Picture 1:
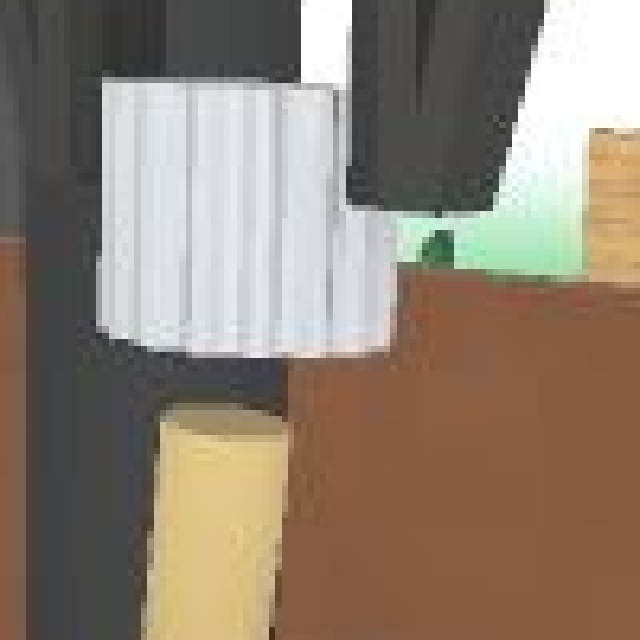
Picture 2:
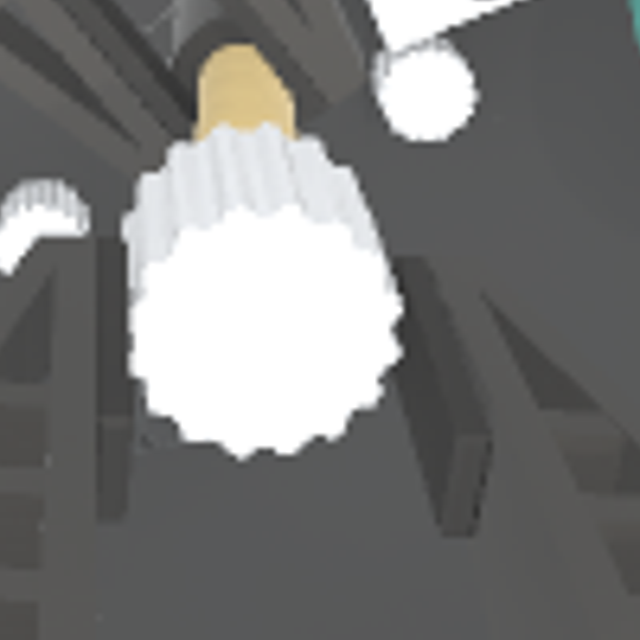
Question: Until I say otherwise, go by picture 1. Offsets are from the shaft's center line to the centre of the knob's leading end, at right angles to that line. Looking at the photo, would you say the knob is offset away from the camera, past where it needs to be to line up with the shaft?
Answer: Yes
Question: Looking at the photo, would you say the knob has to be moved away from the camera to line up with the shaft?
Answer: No
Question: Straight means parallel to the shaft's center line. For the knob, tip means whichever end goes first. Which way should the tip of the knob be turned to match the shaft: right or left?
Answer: Left
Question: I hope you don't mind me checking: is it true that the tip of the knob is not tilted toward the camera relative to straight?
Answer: No
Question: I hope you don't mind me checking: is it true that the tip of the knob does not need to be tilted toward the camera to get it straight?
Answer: Yes
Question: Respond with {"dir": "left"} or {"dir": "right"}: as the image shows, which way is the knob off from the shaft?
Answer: {"dir": "right"}
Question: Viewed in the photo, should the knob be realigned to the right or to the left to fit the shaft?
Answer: Left
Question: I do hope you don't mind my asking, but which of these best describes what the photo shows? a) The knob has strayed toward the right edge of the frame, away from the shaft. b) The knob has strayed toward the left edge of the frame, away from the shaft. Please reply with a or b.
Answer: a
